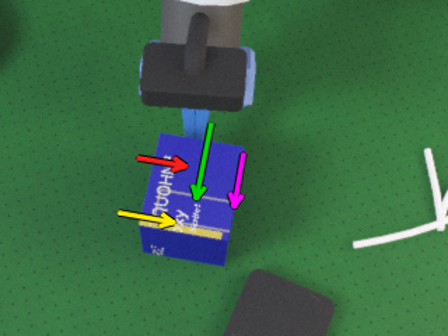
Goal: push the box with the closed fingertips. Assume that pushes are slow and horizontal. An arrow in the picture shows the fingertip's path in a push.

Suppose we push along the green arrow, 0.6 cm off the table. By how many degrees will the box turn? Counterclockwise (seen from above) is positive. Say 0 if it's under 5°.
0
